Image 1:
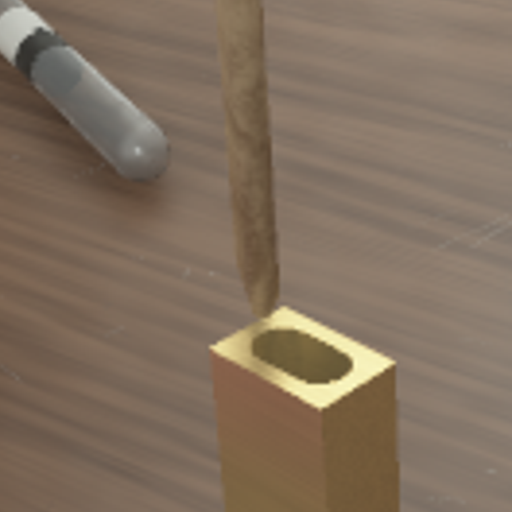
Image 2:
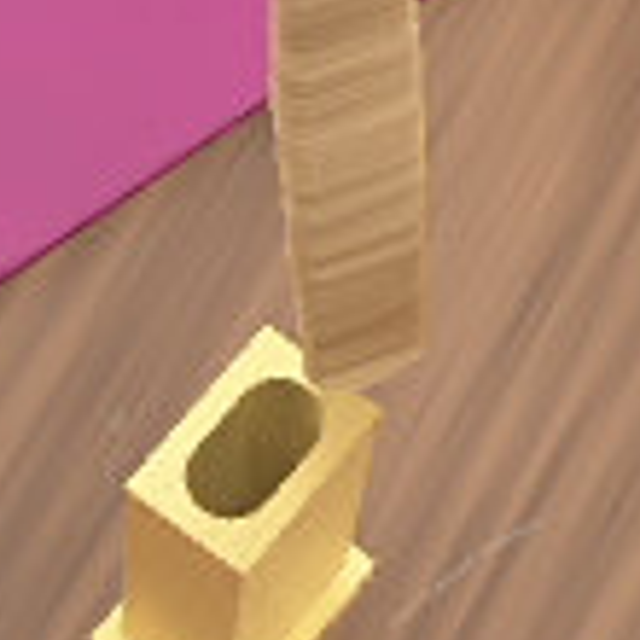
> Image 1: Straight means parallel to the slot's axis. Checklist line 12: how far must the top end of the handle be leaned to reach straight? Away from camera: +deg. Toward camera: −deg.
6.8°
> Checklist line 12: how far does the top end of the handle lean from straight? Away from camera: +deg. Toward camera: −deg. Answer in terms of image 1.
-6.8°
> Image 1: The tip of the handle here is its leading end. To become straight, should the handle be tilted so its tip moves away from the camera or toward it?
It should be tilted so its tip moves toward the camera.
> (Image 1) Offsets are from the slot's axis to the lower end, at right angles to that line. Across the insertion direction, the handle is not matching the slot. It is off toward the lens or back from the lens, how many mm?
Back from the lens, 10 mm.
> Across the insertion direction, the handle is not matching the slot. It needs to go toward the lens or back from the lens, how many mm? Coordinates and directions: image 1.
Toward the lens, 10 mm.
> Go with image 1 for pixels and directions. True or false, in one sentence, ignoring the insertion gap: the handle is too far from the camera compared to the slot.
True, it is too far from the camera.
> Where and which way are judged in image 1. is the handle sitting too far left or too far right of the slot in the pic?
too far left
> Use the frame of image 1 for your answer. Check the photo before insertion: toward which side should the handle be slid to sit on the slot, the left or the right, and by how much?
The right, 4 mm
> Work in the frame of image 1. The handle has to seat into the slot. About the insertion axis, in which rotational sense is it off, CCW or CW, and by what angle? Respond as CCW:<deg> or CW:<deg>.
CW:31.3
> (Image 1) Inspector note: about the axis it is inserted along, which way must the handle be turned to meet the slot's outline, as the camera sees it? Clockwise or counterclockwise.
counterclockwise
